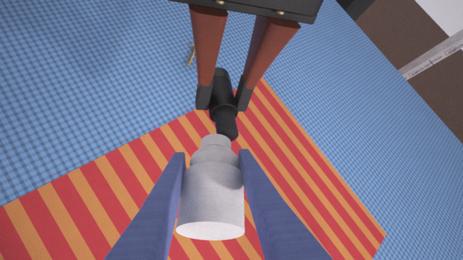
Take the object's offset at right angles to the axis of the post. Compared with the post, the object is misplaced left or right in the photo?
Left
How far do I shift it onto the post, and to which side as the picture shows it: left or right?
9 mm to the right
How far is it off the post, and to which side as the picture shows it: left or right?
9 mm to the left
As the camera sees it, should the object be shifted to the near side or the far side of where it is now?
the near side
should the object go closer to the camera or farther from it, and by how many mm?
closer to the camera, 2 mm
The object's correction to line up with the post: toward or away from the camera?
Toward
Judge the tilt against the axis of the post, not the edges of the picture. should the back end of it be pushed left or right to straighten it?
right
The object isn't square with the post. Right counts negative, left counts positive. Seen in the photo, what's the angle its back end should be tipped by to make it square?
-10°
